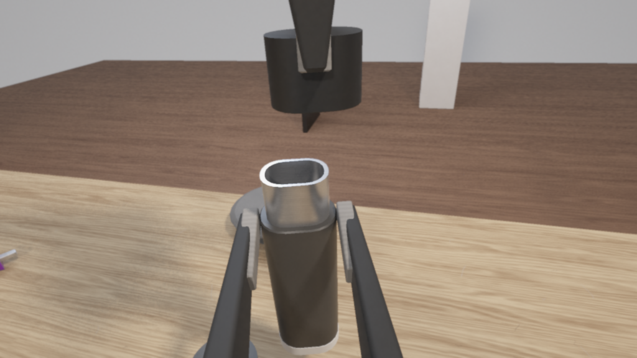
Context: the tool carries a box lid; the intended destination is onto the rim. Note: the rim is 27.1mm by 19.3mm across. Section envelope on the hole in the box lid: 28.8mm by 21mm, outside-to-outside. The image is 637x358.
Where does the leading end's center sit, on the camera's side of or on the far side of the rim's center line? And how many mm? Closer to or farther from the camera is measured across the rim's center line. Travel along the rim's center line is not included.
0.5 mm to the far side
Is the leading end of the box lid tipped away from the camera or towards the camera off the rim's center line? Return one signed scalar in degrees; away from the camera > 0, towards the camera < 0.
-5
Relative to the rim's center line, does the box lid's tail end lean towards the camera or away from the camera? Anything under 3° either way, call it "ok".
away
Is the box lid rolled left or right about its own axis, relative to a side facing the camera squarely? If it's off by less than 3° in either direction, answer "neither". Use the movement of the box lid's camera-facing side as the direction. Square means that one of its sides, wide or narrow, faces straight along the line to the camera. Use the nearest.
right
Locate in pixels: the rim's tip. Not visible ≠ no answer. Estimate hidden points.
(294, 171)
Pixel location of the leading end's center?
(316, 101)
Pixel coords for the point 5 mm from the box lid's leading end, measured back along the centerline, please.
(315, 87)
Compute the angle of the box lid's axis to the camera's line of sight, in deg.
73
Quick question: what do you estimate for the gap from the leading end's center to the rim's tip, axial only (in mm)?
28.5
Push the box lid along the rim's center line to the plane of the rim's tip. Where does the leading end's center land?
(319, 169)
